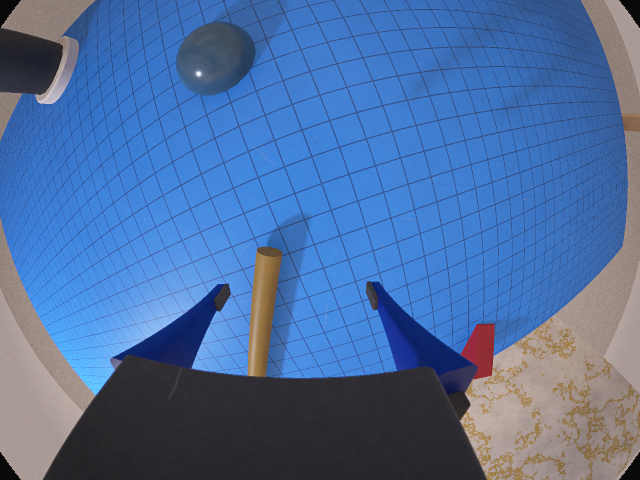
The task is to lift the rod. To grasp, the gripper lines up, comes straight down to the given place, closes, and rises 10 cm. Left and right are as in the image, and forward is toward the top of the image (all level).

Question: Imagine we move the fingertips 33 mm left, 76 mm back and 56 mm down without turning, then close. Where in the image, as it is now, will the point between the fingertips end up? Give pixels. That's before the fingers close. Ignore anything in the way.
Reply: [266, 332]

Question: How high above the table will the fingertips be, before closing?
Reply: 17 mm

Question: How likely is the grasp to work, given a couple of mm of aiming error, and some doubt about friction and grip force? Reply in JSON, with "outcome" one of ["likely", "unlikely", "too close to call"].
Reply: {"outcome": "unlikely"}
